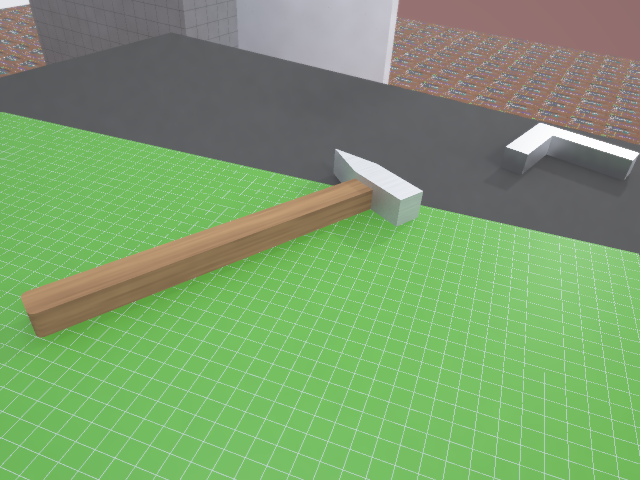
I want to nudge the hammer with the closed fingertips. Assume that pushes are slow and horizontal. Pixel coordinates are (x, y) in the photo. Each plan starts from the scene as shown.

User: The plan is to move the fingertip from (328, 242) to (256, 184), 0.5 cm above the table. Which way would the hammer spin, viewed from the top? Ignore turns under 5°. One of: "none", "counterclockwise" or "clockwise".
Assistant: clockwise

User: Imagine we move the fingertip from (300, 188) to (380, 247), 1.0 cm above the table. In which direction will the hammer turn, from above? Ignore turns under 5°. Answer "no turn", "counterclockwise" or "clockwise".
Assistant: counterclockwise

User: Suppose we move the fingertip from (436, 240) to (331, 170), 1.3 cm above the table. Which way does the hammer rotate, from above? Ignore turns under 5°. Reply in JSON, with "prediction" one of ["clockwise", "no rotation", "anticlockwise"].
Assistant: {"prediction": "anticlockwise"}

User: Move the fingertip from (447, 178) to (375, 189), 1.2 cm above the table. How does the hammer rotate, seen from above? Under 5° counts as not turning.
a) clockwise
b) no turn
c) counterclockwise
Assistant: b

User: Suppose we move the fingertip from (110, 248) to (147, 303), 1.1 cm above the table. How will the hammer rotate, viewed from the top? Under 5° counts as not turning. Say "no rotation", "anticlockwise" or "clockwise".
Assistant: anticlockwise

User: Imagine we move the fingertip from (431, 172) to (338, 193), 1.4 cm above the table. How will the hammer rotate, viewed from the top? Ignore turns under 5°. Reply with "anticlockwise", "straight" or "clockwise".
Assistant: straight
